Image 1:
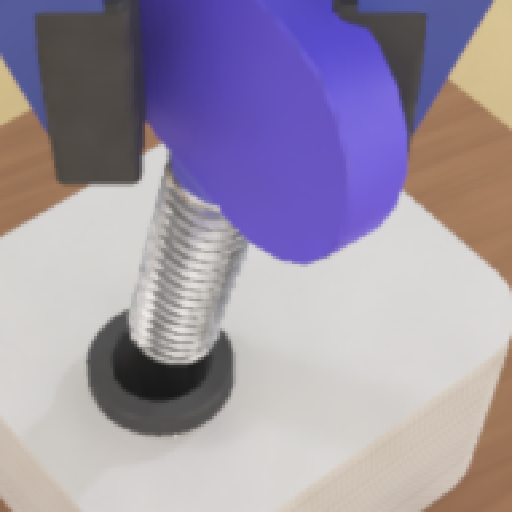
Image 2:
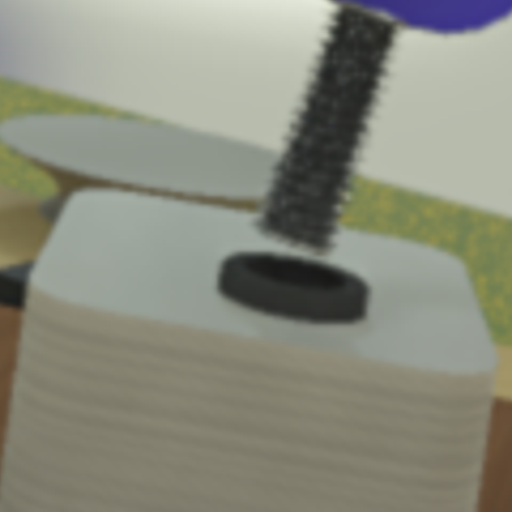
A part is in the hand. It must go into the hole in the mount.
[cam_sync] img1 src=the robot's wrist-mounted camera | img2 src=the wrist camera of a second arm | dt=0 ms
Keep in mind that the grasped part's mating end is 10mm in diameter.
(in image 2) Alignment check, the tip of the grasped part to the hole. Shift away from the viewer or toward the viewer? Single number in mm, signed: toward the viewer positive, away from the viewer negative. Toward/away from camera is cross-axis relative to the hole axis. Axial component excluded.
+2
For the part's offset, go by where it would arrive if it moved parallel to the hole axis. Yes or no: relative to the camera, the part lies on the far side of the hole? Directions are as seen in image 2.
Yes
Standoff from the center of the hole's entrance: 3 mm
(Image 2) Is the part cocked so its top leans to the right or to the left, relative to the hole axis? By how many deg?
10.3° right
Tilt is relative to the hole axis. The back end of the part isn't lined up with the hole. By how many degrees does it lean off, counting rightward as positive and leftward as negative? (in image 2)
+10.3°
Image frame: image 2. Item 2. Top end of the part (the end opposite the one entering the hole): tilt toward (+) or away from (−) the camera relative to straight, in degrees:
-6.9°
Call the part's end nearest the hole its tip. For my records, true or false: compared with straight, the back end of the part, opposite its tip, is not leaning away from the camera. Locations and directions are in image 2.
False
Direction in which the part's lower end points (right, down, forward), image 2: [-0.34, 0.94, -0.05]
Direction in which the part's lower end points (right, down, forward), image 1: [-0.20, 0.39, 0.90]
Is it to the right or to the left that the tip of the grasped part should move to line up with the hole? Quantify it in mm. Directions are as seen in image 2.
1 mm right
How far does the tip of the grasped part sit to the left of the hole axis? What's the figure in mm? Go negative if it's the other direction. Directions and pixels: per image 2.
+1
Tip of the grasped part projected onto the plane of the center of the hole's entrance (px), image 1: [173, 341]
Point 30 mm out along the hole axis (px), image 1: [143, 159]
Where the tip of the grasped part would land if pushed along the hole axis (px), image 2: [287, 265]
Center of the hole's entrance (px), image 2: [295, 272]
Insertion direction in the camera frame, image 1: [0.00, 0.47, 0.89]
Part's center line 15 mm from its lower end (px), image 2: [335, 111]
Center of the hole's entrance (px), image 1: [160, 358]
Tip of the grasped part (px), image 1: [172, 327]
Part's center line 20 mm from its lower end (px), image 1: [206, 213]
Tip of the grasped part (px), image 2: [290, 241]
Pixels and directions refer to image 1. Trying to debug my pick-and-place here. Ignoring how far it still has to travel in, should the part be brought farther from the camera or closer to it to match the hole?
Closer
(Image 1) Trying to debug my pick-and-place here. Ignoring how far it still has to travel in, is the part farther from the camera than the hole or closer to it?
Farther
